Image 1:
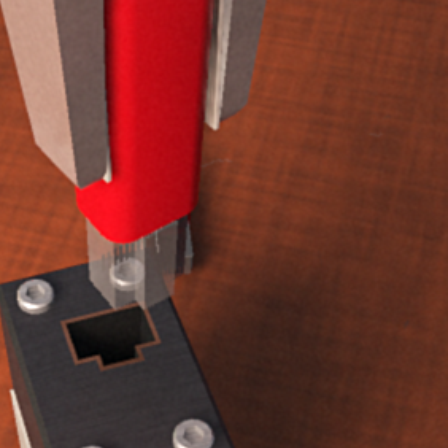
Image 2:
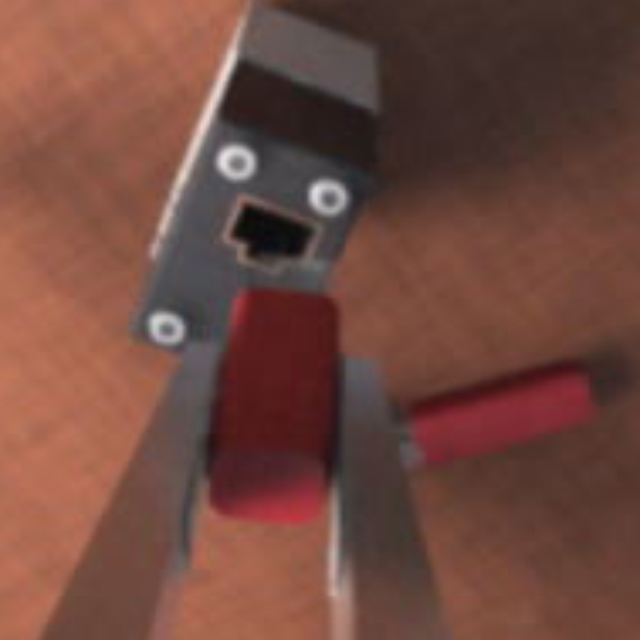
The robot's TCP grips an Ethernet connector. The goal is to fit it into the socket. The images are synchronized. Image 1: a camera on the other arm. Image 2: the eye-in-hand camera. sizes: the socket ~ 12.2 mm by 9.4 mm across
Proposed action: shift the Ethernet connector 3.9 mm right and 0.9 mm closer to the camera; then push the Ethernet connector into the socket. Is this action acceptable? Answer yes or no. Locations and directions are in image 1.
No. That move goes the wrong way. Roll the Ethernet connector 16 deg clockwise, as seen from its rear end. Shift the Ethernet connector 3.9 mm left and 0.9 mm closer to the camera. Then guide it straight in.
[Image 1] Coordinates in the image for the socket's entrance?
[110, 332]
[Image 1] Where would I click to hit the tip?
[137, 277]
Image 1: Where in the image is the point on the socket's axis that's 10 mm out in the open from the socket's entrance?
[109, 290]
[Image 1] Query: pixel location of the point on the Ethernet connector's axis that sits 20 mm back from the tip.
[137, 173]
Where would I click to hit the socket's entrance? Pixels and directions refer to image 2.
[272, 232]
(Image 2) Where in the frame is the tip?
[292, 276]
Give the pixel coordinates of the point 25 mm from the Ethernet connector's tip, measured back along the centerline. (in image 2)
[282, 360]
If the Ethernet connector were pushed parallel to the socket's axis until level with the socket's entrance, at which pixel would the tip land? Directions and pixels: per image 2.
[296, 243]
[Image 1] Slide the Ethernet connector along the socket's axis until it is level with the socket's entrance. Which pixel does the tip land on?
[136, 327]
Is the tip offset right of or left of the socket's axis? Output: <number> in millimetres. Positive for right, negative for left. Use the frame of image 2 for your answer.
3.8
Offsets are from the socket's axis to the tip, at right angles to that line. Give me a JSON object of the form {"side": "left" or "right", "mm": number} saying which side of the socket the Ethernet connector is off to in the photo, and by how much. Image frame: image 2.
{"side": "right", "mm": 3.8}
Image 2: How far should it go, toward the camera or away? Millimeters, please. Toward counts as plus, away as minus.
+1.3 mm
